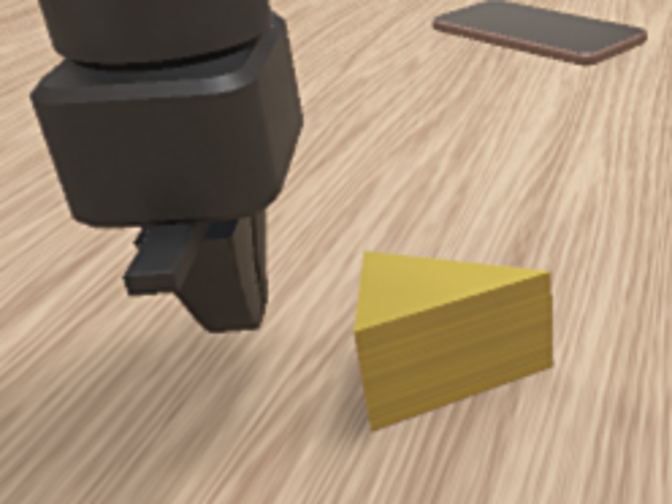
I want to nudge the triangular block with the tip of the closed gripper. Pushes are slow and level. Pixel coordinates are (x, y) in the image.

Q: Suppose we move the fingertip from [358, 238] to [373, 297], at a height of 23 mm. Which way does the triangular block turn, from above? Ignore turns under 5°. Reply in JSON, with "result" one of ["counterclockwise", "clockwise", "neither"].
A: {"result": "counterclockwise"}
